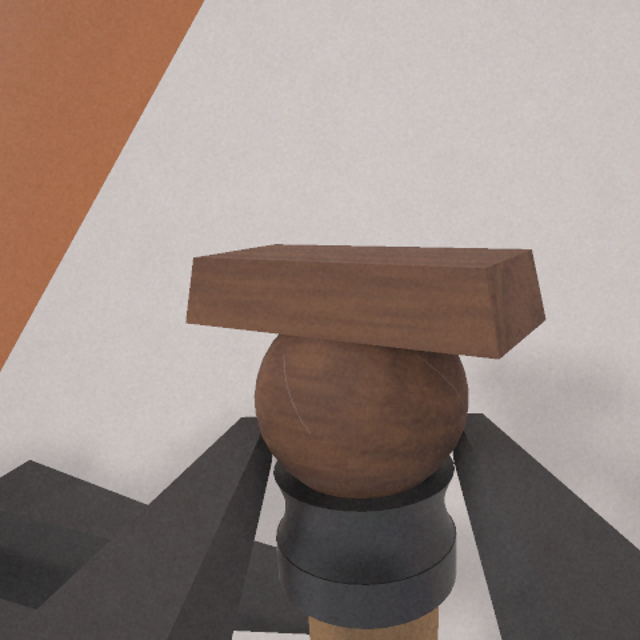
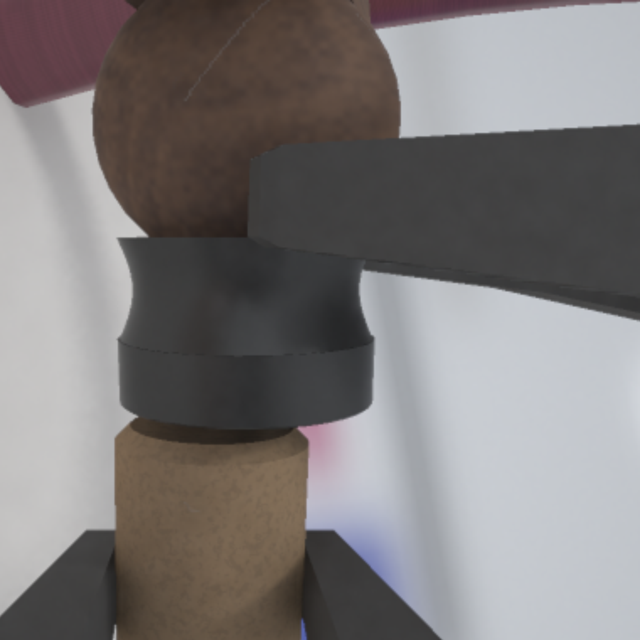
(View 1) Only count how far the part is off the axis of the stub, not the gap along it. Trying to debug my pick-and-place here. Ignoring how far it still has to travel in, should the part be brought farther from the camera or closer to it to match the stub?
Farther

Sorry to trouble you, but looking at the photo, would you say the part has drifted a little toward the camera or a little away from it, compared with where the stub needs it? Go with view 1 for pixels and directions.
toward

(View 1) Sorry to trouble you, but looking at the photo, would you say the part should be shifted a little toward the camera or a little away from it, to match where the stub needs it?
away

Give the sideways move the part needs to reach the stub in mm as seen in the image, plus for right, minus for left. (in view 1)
+0.9 mm

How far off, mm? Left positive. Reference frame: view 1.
0.9 mm

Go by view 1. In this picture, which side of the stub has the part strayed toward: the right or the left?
It has strayed toward the left.

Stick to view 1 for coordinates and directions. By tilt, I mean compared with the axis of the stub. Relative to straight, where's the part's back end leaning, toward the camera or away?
It's leaning away from the camera.

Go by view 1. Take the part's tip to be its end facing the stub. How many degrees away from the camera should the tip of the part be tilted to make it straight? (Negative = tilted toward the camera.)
1.6°

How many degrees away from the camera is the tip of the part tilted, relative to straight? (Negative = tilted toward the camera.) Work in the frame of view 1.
-1.6°
